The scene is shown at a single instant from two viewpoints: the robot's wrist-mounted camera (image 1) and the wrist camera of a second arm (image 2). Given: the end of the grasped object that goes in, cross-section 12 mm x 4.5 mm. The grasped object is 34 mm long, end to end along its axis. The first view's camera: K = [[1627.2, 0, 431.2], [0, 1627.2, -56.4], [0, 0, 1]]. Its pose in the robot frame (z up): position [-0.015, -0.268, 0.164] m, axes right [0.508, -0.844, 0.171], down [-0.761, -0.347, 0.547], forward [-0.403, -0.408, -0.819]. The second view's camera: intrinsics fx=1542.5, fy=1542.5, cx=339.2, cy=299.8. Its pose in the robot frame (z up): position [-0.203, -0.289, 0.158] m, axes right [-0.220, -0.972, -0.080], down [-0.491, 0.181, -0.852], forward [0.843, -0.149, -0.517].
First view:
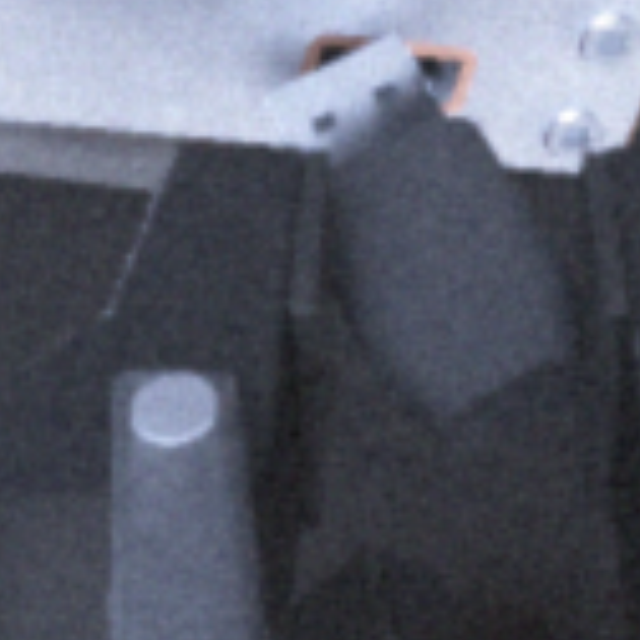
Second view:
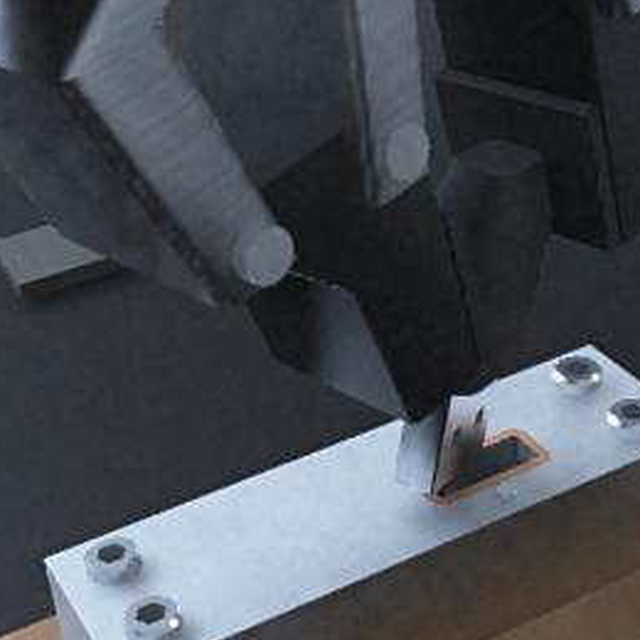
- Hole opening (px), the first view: (387, 75)
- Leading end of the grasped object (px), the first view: (336, 80)
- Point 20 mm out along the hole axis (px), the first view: (428, 243)
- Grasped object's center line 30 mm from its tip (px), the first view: (492, 360)
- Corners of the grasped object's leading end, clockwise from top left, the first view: (261, 95), (396, 29), (409, 65), (277, 130)
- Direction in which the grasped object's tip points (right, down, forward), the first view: [-0.39, -0.57, 0.72]
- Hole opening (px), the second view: (478, 465)
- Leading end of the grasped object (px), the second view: (438, 466)
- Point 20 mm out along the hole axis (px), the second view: (472, 302)
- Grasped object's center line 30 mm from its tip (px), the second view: (492, 195)
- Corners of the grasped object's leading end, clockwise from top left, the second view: (391, 480), (445, 436), (483, 451), (431, 497)
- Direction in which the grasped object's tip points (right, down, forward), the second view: [-0.14, 0.90, 0.42]
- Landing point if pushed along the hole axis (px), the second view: (439, 480)
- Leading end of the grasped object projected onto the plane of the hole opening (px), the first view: (333, 66)

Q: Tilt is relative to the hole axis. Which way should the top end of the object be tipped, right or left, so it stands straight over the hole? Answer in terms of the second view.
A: It should be tipped left.

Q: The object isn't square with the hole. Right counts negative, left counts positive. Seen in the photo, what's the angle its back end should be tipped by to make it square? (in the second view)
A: 12°

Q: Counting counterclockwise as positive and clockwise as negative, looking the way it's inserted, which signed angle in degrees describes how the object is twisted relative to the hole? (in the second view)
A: 31°

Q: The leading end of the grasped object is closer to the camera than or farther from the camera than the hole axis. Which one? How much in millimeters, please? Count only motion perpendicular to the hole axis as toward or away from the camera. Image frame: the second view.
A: Closer, 2.1 mm

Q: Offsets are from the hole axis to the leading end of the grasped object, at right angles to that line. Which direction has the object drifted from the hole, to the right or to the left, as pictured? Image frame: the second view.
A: It has drifted to the left.

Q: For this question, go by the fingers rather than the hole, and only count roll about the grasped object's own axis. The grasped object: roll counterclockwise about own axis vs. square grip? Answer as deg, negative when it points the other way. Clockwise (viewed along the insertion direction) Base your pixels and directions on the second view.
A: +14

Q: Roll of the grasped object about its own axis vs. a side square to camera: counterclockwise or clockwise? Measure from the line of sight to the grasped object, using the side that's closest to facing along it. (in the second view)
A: Clockwise

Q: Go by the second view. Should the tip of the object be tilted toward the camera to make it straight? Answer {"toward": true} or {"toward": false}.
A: {"toward": false}

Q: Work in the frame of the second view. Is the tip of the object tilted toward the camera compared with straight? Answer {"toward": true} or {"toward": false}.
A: {"toward": true}
